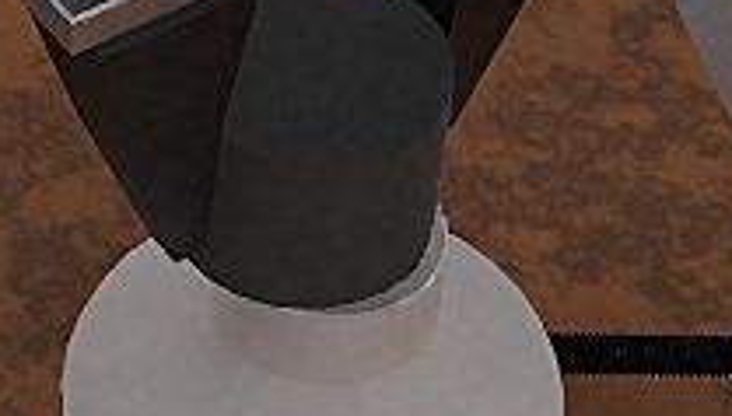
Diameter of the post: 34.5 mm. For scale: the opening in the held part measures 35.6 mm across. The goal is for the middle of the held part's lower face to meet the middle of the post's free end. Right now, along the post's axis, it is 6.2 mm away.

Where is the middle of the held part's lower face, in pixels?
(299, 209)
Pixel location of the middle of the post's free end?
(331, 228)
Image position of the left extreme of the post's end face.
(218, 217)
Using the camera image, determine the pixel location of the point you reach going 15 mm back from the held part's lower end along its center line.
(306, 135)
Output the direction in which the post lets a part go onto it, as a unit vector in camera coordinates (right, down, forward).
[-0.08, 0.63, 0.77]
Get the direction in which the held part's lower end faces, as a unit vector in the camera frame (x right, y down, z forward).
[-0.08, 0.63, 0.77]
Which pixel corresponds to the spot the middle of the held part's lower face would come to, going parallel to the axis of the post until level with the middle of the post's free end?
(297, 238)
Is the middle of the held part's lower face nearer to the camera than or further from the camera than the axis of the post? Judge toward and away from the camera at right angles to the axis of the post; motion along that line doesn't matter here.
Nearer
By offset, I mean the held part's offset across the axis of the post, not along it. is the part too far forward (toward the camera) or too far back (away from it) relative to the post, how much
too far forward, 2.6 mm
